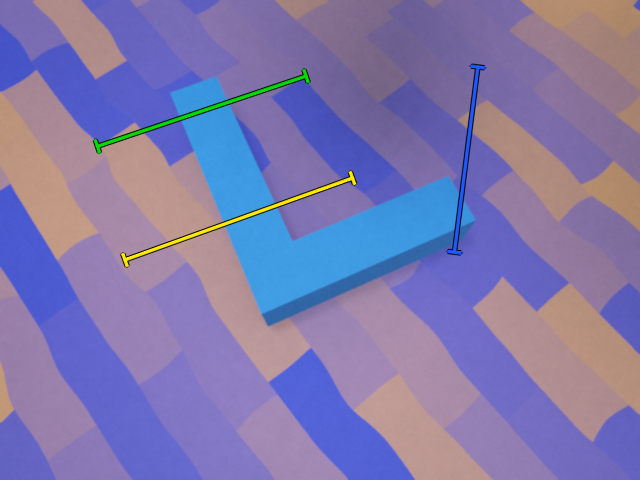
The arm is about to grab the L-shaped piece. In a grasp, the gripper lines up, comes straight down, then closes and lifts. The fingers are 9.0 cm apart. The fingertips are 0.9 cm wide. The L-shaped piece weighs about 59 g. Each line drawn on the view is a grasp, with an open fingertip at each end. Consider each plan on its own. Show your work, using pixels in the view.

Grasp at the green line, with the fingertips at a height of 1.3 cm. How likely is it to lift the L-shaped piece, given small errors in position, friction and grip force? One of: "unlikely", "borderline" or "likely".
Open fingertips: [97, 146] and [306, 76]
Way in: clear.
The fingers overlap it by 0.8 cm from their tips.
Width at the pads: 1.9 cm
Once gripped, the pads press on it head-on.
Weight: about 59 g
Center of mass: [294, 213], 5.9 cm horizontally from the middle of where it's gripped
The pads can hold that.
Answer: likely

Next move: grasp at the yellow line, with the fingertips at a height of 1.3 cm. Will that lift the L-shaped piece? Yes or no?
Open fingertips: [124, 259] and [352, 178]
Way in: clear.
The fingers overlap it by 0.8 cm from their tips.
Width at the pads: 1.9 cm
Once gripped, the pads press on it head-on.
Weight: about 59 g
Center of mass: [294, 213], 1.7 cm horizontally from the middle of where it's gripped
The pads can hold that.
Answer: Yes
